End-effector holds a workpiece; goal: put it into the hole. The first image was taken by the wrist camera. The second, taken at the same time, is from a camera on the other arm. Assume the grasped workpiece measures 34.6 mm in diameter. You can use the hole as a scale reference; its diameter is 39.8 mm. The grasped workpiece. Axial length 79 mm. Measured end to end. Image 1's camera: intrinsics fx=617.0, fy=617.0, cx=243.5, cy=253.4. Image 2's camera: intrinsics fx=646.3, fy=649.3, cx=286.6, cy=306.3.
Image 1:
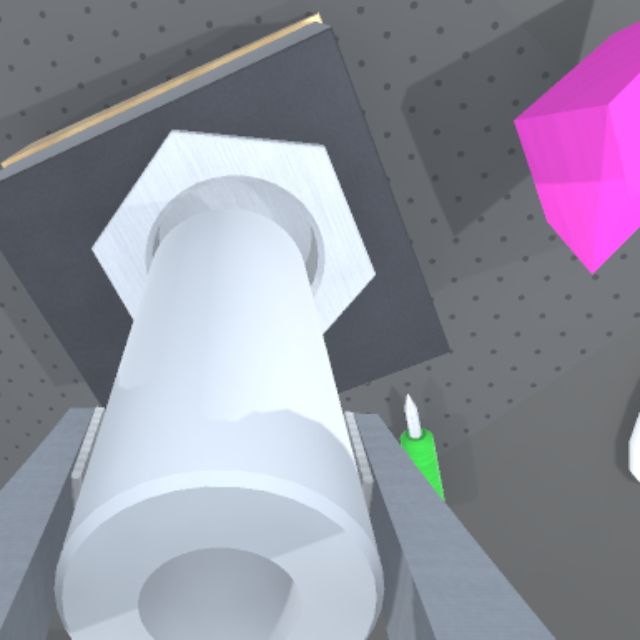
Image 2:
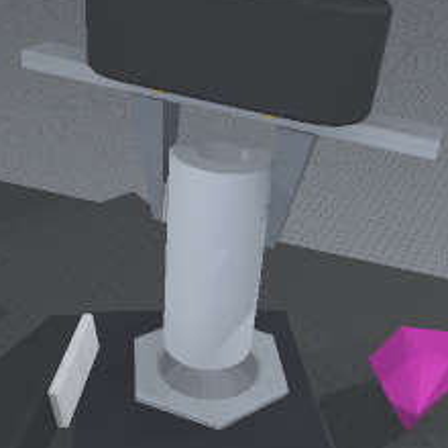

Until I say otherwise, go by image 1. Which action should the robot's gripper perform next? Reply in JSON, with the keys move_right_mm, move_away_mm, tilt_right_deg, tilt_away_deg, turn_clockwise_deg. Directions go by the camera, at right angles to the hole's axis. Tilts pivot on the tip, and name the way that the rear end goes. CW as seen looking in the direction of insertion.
{"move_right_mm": 1.6, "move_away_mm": 0.0, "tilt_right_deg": 0, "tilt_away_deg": 0, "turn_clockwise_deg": 0}
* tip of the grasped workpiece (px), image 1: (228, 282)
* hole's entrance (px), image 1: (235, 262)
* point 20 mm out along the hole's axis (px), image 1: (235, 301)
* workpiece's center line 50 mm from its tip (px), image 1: (224, 429)
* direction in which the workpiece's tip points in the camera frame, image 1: [-0.01, -0.39, 0.92]
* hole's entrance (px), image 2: (209, 362)
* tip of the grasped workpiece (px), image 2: (207, 340)
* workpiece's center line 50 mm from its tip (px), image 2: (216, 229)
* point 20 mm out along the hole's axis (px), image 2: (213, 323)
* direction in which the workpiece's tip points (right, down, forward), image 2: [-0.13, 0.81, 0.58]
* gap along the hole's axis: 11.1 mm
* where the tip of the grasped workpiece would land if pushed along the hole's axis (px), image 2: (206, 361)
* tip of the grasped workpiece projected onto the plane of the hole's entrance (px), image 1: (228, 262)
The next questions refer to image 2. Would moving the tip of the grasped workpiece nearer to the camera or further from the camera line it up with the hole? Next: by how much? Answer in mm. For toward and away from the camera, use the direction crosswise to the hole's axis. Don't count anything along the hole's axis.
nearer, 0.5 mm
